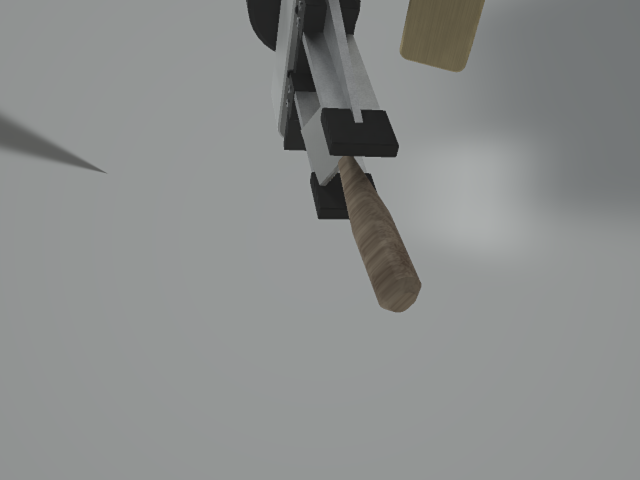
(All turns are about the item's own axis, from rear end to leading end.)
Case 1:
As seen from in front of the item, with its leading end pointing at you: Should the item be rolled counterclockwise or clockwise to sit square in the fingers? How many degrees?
30° counterclockwise
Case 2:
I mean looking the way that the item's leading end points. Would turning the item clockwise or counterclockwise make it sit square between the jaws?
clockwise
